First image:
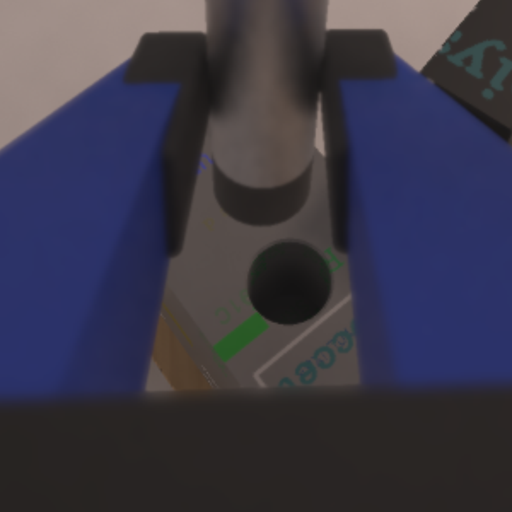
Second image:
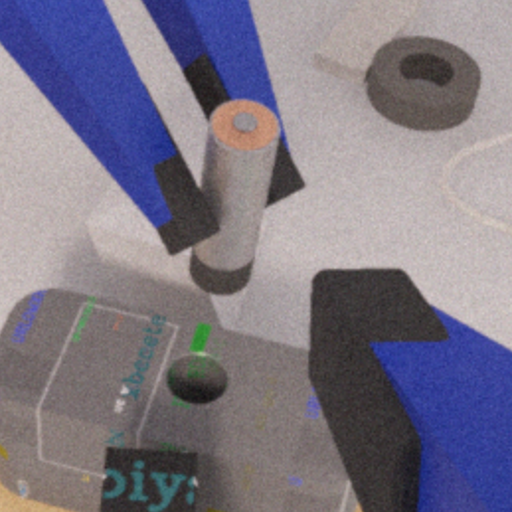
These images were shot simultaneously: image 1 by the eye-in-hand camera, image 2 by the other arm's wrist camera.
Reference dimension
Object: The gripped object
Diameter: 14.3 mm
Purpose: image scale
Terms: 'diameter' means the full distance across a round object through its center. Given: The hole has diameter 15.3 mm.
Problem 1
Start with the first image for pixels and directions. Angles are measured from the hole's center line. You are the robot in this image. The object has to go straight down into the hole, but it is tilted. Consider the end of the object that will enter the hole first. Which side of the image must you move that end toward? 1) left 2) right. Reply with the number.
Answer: 2

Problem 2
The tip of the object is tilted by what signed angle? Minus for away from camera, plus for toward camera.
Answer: +6°

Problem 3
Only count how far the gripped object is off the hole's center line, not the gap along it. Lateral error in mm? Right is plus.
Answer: -3.6 mm

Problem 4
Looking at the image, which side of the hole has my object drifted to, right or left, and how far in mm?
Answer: Left, 3.6 mm

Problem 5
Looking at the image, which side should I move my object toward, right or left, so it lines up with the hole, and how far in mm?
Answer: Right, 3.6 mm
